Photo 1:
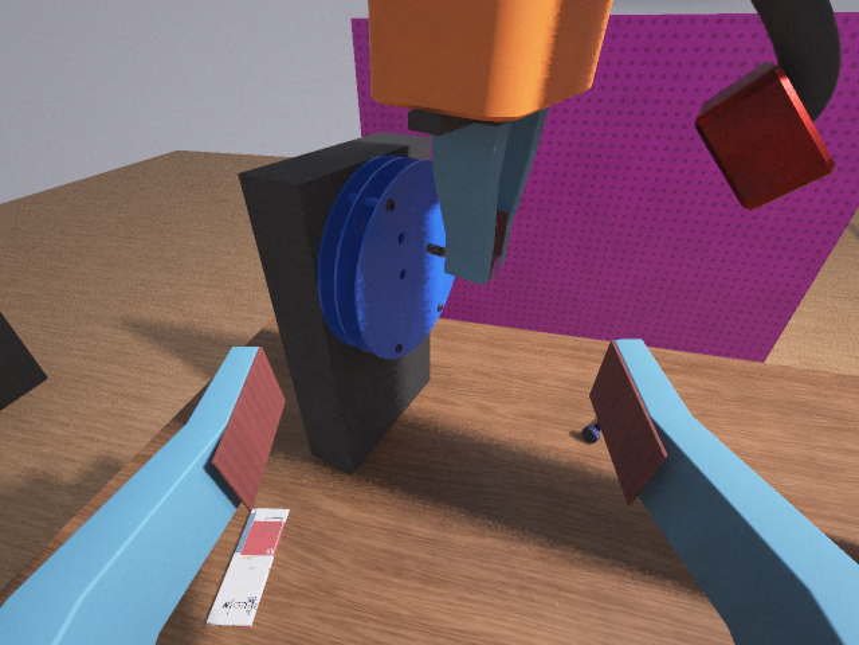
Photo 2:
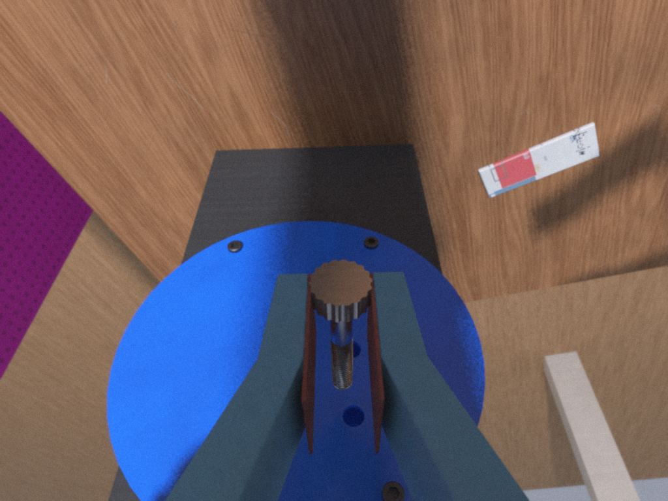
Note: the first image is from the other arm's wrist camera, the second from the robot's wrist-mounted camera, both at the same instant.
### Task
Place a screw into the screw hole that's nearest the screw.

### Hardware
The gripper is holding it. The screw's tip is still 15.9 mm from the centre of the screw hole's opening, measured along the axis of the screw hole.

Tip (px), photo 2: (342, 381)
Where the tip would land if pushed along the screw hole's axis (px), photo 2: (343, 405)
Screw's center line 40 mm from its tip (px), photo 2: (340, 288)
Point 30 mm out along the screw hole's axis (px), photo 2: (353, 367)
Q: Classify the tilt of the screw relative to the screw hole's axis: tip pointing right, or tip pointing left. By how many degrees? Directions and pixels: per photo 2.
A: Left, 1 degree
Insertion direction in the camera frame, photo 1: [-0.87, -0.28, 0.40]
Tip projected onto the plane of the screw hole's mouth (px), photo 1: (404, 242)
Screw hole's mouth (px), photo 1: (401, 238)
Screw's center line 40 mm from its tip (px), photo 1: (492, 267)
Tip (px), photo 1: (427, 247)
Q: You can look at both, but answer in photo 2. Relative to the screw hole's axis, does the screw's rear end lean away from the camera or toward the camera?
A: Away
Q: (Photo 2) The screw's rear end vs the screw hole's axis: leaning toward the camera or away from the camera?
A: Away
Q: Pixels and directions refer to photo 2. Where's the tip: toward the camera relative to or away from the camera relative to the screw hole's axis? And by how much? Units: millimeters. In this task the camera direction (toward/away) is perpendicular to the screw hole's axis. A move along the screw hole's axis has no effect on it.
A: Away, 3 mm
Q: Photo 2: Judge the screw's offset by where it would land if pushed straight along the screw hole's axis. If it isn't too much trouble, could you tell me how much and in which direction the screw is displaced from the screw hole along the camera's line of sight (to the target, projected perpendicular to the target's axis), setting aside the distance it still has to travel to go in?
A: 3 mm away from the camera
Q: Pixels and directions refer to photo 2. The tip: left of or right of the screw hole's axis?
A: Left
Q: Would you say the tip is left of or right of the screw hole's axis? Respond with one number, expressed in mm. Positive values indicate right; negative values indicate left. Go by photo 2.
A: -3
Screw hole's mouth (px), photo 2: (353, 415)
